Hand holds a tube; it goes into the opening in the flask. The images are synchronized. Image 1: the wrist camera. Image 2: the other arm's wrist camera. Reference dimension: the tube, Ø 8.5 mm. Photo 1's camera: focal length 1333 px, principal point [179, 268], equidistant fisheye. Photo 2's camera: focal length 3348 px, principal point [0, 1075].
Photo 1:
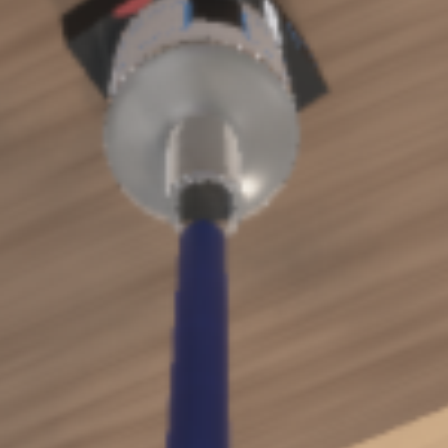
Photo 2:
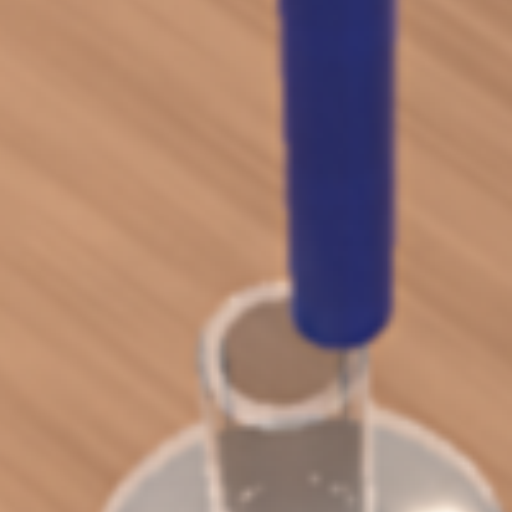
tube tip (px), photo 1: [202, 242]
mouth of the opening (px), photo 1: [205, 206]
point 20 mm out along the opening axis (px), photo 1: [207, 252]
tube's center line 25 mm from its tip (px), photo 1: [201, 306]
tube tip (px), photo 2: [341, 306]
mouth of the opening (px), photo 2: [281, 351]
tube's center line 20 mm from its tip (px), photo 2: [339, 156]
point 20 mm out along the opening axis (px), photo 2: [271, 202]
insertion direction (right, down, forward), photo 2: [0.12, 0.37, 0.92]
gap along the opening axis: 4 mm
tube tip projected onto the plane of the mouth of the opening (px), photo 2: [343, 333]
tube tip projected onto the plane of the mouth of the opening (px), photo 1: [202, 233]

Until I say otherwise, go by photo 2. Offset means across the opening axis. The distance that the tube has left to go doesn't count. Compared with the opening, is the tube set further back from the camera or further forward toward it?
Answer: Further back

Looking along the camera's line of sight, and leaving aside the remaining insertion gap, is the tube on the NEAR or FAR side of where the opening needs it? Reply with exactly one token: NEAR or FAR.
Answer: FAR

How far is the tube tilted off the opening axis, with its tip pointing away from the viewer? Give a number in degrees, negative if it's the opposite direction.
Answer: 1

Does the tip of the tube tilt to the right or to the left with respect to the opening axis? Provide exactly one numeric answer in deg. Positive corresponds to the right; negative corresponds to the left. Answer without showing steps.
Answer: -1

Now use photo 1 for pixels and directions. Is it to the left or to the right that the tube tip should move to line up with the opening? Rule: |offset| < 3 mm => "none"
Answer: none
